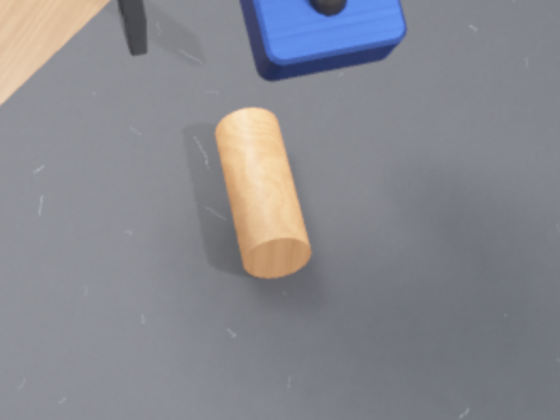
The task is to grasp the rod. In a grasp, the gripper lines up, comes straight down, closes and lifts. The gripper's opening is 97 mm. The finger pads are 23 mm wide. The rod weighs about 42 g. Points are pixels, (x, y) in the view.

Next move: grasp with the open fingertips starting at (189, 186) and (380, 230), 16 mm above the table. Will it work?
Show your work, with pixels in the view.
Way in: clear.
The fingers overlap it by 17 mm from their tips.
Width at the pads: 41 mm
Once gripped, the pads press on it head-on.
Weight: about 42 g
Center of mass: (261, 191), 7 mm horizontally from the middle of where it's gripped
The pads can hold that.
Answer: Yes.
